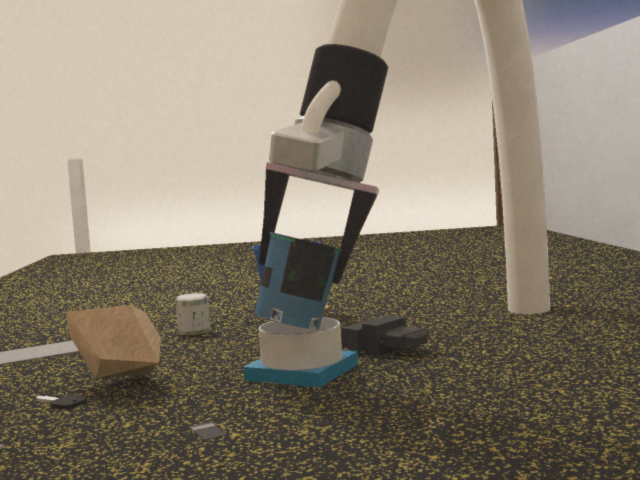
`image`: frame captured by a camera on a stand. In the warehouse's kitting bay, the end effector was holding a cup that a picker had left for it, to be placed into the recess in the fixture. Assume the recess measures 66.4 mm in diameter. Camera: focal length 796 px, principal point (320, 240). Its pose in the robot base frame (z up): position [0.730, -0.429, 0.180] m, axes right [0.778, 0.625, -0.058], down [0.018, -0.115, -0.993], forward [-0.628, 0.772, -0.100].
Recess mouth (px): (299, 325)
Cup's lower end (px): (286, 321)
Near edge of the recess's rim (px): (300, 333)
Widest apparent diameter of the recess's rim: 78 px
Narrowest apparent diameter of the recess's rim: 16 px
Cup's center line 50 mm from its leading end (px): (301, 261)
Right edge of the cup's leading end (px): (318, 329)
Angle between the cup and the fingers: 0 degrees
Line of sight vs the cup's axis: 85 degrees
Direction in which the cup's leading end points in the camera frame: [-0.24, 0.97, -0.02]
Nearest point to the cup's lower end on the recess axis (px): (298, 315)
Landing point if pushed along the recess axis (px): (287, 331)
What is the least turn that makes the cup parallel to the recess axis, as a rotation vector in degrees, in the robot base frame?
[16, -9, 0]
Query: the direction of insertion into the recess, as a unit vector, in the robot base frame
[0.00, 0.00, -1.00]
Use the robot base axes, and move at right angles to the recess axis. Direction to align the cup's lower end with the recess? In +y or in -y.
+y
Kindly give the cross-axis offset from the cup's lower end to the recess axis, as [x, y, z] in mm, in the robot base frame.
[-7.5, 23.8, 0.0]
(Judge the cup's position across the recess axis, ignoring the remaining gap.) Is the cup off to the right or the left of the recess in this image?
The left
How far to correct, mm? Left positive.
-10.1 mm
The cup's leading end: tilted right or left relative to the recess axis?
Left
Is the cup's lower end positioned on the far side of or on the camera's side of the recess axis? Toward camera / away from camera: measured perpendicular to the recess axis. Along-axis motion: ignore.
Camera's side
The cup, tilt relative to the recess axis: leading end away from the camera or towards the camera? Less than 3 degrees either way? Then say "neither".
Towards
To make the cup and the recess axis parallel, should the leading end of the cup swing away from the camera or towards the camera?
Away
